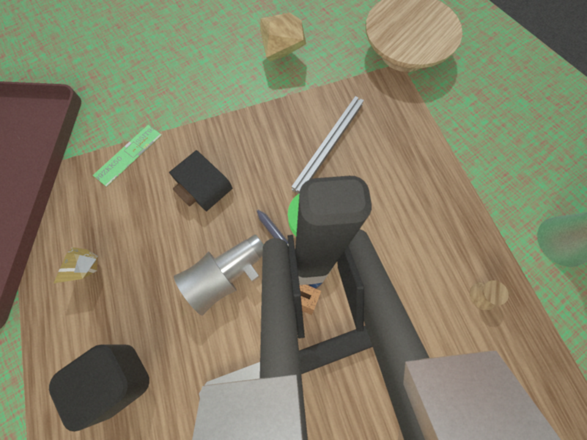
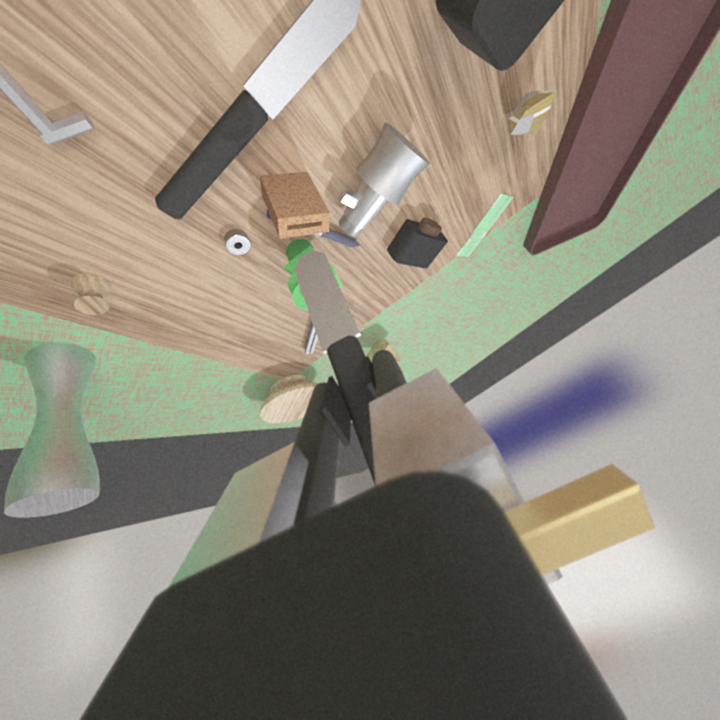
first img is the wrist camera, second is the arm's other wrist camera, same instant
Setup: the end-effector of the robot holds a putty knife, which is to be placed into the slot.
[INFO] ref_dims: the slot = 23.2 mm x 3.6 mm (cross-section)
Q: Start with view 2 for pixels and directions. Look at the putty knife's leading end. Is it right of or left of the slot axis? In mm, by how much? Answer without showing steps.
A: Left, 7 mm
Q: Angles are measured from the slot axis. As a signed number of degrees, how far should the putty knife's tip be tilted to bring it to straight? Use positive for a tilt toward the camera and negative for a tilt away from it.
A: +2.0°
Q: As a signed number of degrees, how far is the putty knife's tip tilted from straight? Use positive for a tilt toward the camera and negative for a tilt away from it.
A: -2.0°
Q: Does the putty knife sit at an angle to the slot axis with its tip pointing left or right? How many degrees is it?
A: Right, 1.8 degrees
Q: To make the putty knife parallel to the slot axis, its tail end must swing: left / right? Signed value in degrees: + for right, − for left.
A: 1.8
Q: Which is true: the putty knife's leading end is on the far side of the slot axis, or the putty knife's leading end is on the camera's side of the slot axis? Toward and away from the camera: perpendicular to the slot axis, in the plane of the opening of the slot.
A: Far side
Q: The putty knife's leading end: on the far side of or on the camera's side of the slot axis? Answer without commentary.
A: Far side
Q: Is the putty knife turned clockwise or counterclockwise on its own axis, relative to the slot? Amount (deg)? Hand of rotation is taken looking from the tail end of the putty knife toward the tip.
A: Counterclockwise, 27.9 degrees
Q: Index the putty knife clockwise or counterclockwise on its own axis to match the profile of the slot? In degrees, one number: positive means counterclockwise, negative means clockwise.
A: -27.9
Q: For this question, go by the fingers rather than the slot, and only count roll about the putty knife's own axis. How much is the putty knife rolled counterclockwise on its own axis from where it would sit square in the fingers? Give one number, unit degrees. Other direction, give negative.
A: -1.0
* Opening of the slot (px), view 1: (296,291)
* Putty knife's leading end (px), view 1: (305,283)
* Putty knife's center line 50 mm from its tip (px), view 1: (309,272)
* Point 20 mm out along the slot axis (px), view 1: (295,287)
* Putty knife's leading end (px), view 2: (306,254)
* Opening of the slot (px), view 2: (304,225)
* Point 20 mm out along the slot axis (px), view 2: (314,245)
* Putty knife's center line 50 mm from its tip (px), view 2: (329,312)
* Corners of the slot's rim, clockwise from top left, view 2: (287,225), (321,221), (321,225), (287,230)
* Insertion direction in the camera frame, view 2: [-0.37, -0.80, 0.46]
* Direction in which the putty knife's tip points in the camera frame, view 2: [-0.33, -0.80, 0.50]
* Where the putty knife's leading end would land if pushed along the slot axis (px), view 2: (296,232)
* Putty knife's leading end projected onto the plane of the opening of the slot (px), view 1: (305,288)
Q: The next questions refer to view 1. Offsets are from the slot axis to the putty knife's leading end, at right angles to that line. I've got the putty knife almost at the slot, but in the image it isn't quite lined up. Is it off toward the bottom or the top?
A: top
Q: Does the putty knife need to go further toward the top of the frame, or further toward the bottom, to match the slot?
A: Further toward the bottom
